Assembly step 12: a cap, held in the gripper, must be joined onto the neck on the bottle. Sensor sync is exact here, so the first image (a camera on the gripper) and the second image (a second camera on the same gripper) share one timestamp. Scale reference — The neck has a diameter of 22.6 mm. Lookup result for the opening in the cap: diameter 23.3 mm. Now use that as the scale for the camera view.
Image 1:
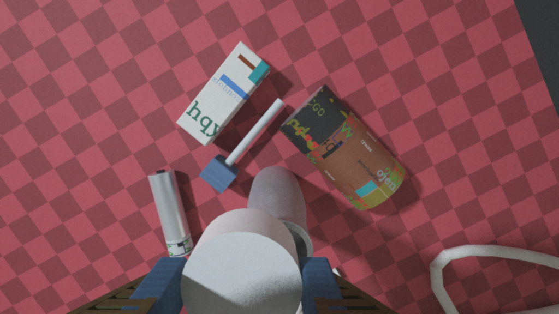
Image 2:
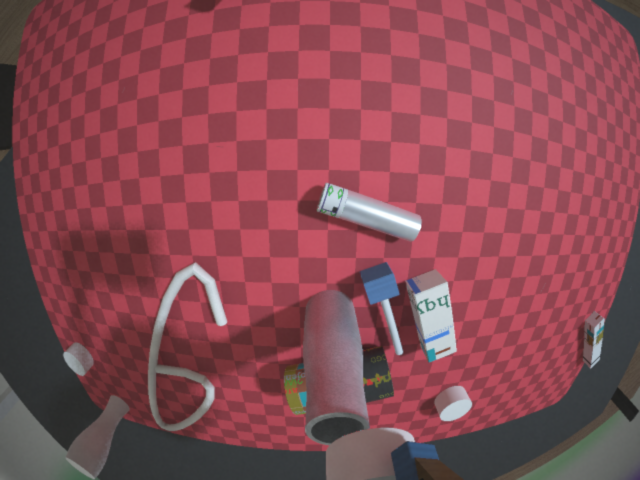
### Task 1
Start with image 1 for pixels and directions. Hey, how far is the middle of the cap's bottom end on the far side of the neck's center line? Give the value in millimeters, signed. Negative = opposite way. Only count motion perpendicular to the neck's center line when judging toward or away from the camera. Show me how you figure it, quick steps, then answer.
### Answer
Image 1: leading end at (247, 255), neck at (278, 253)
Image 2: leading end at (370, 450), neck at (337, 431)
Let g be the gap along the axis, d the offset away from image 1's camera, and s the offset to the right in image 1
s ≈ -9.5 mm
In image 1 it looks 0.0 mm out along the axis: 0.46 g + 0.88 d + 0.09 s = 0.0
In image 2 it looks 7.4 mm out along the axis: 0.84 g - 0.32 d + 0.43 s = 7.4
Solving: g = 11.7 mm, d = -5.1 mm
So: -5.1
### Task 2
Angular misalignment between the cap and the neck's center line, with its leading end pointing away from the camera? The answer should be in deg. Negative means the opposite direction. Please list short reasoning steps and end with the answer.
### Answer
Leading end at (247, 255)
10 mm back along its center line: (243, 274)
If it were straight, that would be at (243, 274)
The difference has a component of 0.0 px away from the camera
At about 3.73 px/mm, that's 0.0 / 3.73 = 0.0 mm
Its back end leans asin(0.0 / 10) = 0° that way
So: 0
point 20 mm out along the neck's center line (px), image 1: (280, 291)
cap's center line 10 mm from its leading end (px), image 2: (374, 477)
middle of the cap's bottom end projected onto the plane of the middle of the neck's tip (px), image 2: (366, 421)
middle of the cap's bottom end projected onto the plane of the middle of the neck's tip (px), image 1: (250, 237)
